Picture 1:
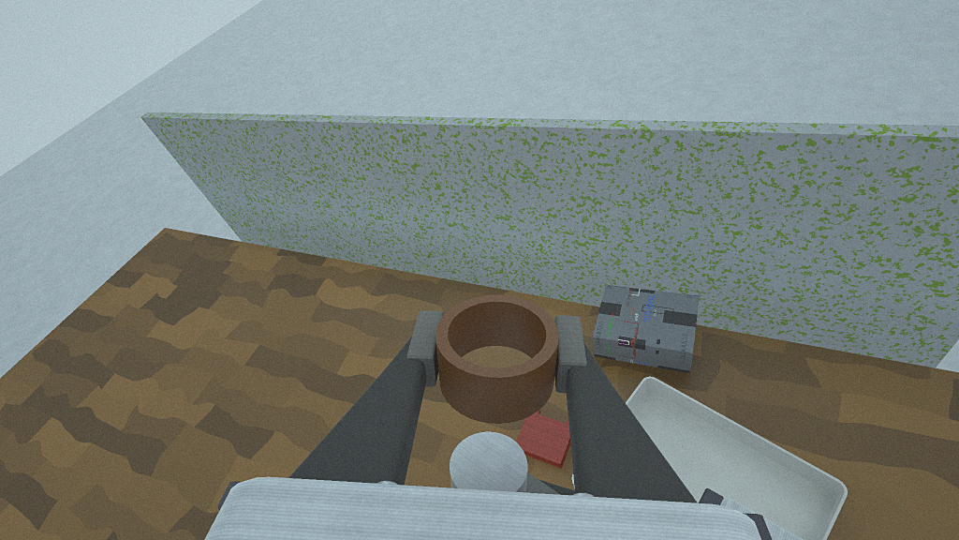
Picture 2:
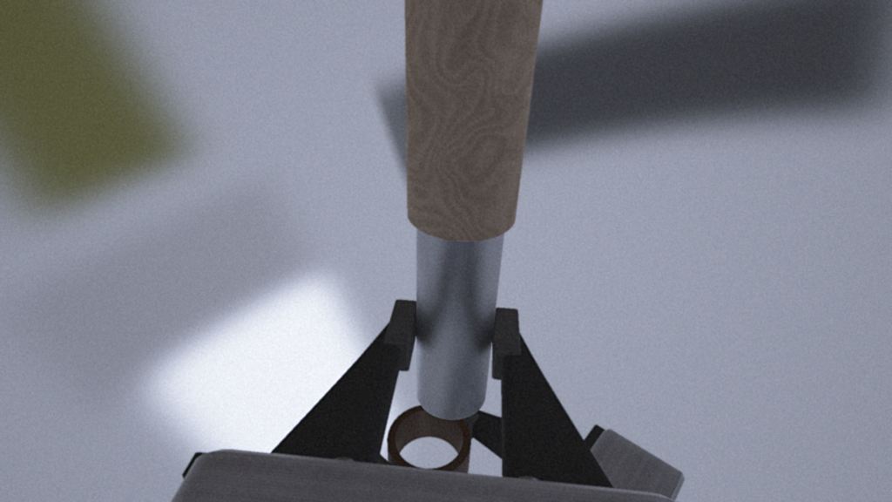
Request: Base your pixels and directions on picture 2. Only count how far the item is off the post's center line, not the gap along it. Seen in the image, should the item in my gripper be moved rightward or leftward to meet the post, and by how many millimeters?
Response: Rightward, 7.2 mm
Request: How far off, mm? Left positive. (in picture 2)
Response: 7.2 mm
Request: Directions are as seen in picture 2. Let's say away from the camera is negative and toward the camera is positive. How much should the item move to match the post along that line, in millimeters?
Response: +3.5 mm
